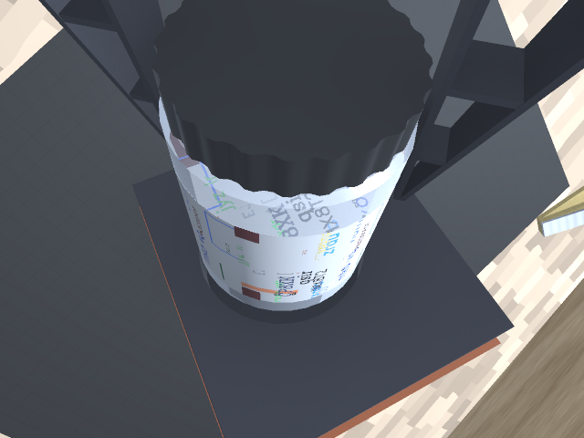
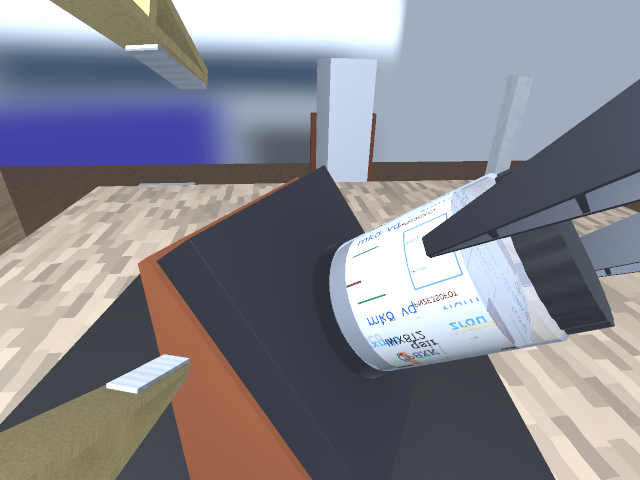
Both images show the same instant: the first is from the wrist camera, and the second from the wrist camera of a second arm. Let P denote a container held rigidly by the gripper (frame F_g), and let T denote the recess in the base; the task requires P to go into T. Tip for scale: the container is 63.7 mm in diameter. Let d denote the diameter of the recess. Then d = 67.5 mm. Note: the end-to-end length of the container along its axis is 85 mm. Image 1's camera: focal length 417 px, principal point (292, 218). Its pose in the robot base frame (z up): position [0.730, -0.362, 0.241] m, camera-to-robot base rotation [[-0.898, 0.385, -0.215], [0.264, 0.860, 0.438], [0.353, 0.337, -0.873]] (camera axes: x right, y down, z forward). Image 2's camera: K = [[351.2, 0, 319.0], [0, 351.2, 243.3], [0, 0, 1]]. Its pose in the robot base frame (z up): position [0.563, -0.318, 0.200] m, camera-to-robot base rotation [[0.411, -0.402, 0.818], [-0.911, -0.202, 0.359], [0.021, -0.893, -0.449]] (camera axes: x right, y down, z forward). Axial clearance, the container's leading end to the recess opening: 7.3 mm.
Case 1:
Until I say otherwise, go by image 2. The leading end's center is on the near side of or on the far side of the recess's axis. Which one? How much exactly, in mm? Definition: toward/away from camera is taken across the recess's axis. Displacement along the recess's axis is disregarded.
0.0 mm
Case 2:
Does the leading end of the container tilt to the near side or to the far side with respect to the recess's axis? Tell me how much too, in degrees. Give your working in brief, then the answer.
If it were straight, the container would be seen about 60° from end-on
It's seen about 57° from end-on
Its tail end leans 60 - 57 = 3° to the near side, so its leading end points to the far side
Answer: 3 degrees to the far side
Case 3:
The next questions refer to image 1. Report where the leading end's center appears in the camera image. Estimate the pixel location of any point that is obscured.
(281, 233)
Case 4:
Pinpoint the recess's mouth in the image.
(281, 242)
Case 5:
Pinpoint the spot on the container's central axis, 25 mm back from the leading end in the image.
(283, 199)
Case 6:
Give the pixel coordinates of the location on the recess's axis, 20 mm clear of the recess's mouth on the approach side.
(280, 218)
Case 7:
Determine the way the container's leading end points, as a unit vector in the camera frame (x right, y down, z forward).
[-0.06, 0.50, 0.87]
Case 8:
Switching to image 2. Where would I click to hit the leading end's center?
(371, 302)
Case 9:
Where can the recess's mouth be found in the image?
(359, 306)
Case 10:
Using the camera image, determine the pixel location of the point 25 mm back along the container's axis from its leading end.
(416, 288)
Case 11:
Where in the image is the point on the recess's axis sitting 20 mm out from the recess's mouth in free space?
(393, 295)
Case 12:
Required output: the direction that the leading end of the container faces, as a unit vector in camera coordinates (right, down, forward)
[-0.71, 0.36, 0.60]
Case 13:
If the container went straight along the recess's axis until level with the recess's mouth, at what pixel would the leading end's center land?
(359, 306)
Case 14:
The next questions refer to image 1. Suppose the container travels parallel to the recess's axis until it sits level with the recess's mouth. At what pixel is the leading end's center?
(281, 242)
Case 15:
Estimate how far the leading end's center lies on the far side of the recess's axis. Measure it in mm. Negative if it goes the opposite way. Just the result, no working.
+0.1
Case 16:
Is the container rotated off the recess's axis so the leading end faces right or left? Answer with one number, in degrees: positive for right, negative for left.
-4
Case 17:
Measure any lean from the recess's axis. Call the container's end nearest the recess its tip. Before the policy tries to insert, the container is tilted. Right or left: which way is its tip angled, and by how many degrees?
Left, 4 degrees
